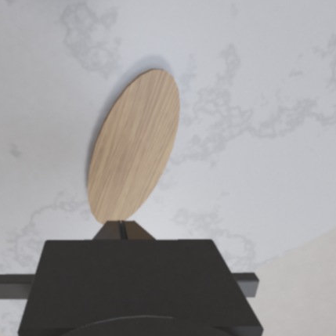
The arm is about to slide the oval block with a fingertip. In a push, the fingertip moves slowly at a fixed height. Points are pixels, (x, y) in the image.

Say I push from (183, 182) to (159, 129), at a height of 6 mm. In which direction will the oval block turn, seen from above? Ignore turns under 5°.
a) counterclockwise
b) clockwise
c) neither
a
